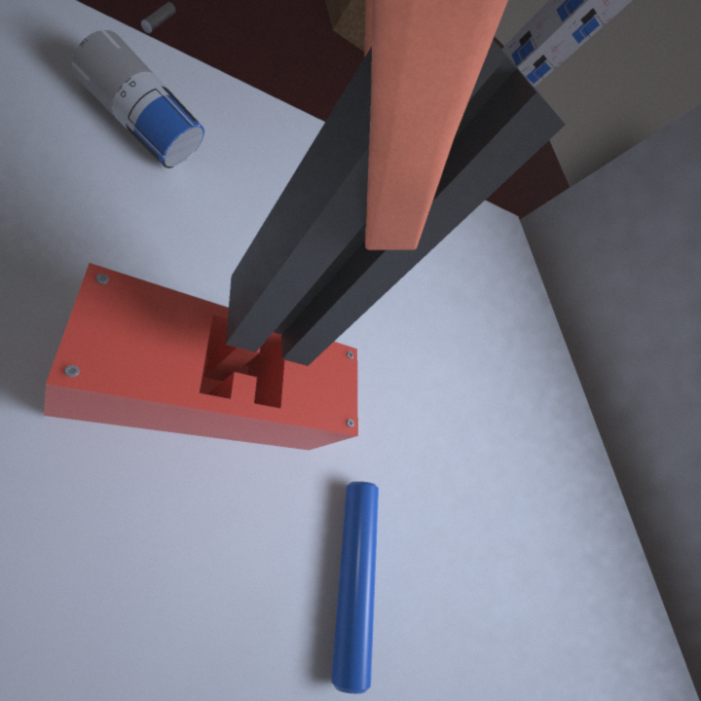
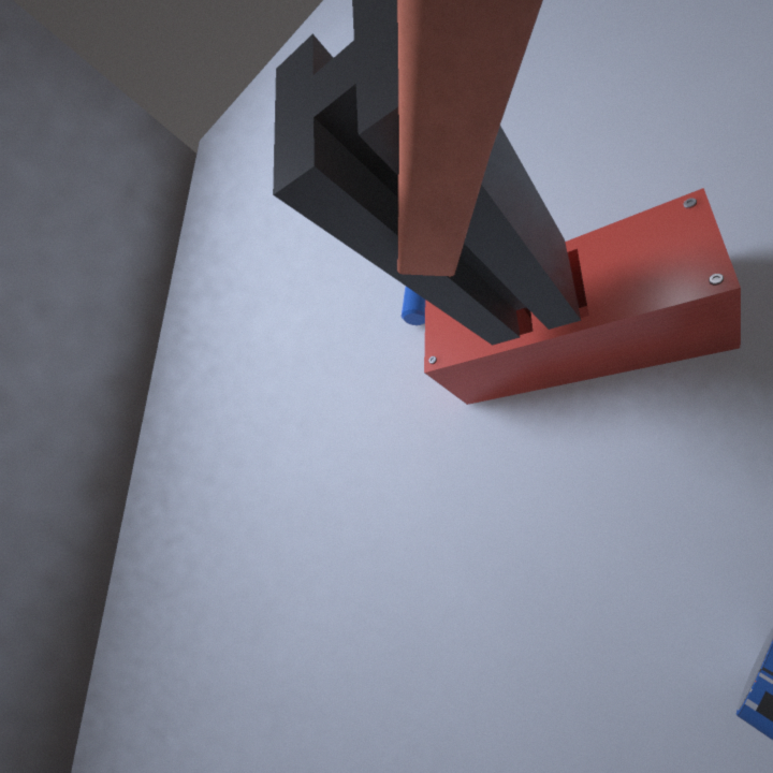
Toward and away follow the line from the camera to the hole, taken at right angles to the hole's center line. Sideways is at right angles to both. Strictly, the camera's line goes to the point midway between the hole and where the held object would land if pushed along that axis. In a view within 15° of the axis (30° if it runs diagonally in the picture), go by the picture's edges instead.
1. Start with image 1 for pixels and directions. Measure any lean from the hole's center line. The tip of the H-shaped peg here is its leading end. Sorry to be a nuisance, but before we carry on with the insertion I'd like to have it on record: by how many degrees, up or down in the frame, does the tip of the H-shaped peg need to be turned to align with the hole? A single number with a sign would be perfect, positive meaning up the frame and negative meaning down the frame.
+7°
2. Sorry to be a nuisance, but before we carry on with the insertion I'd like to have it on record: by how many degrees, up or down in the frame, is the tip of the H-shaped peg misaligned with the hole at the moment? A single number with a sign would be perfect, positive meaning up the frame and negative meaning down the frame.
-7°
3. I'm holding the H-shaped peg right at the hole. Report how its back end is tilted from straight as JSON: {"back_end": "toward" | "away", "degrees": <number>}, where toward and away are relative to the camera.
{"back_end": "away", "degrees": 8}
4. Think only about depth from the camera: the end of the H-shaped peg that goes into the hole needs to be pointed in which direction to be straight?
Away from the camera
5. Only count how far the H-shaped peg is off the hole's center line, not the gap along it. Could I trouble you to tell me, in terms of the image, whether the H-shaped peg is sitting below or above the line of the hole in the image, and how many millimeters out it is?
Above, 7.2 mm
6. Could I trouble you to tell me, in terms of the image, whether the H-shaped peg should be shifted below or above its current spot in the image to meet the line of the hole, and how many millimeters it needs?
Below, 7.2 mm
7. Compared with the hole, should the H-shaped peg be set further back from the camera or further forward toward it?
Further forward
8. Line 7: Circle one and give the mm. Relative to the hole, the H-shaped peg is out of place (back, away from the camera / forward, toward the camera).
Back, away from the camera, 9.7 mm
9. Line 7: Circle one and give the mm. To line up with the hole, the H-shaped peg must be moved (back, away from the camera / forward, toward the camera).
Forward, toward the camera, 9.7 mm
